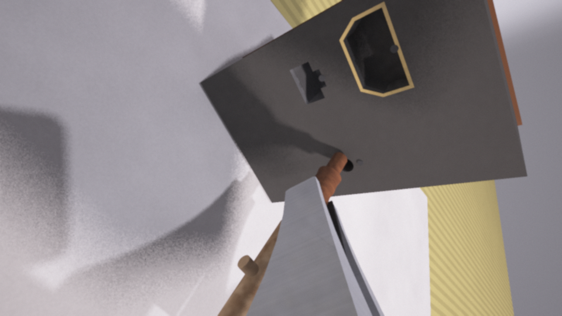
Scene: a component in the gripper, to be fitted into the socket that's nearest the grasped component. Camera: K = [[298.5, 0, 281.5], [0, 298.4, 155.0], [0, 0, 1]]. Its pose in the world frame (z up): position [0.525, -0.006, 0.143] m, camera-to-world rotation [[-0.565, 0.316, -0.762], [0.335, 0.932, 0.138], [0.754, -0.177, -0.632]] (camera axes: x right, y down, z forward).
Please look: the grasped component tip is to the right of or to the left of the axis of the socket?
left

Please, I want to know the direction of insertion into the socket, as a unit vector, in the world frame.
[-0.97, -0.23, 0.00]

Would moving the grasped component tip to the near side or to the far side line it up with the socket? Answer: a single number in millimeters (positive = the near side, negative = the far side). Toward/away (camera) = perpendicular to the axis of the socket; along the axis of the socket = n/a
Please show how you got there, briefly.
Tip at (340, 157), socket at (345, 165)
Gap along the axis ≈ 0.6 mm
Pushed straight in, it lands at (341, 156)
Its miss has a component of 5.0 px to the near side
Scale that way ≈ 2.26 px/mm
Offset = 5.0 / 2.26 = 2.2 mm
So: -2.2

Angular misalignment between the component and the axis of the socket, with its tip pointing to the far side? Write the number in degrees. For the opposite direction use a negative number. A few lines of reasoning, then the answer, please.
Tip at (340, 157)
50 mm back along its center line: (259, 288)
If it were straight, that would be at (266, 274)
The difference has a component of 19.5 px to the far side
At about 1.9 px/mm, that's 19.5 / 1.9 = 10.3 mm
Its rear end leans asin(10.3 / 50) = 12° that way, so its tip points to the near side
So: -12

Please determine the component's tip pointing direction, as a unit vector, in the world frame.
[-0.92, -0.36, 0.15]
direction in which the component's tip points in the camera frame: [0.51, -0.65, 0.56]
